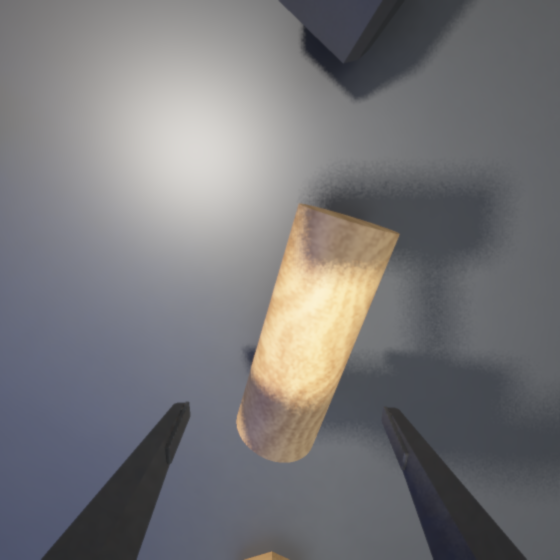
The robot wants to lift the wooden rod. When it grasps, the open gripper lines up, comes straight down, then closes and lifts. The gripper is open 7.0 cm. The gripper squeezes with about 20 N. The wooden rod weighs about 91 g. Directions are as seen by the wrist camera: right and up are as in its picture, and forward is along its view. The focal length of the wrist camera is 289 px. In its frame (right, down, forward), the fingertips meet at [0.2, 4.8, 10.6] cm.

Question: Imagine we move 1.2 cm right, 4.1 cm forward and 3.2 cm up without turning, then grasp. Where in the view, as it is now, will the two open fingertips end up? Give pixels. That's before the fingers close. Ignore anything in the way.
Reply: [239, 308] and [377, 311]

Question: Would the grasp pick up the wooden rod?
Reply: Yes.
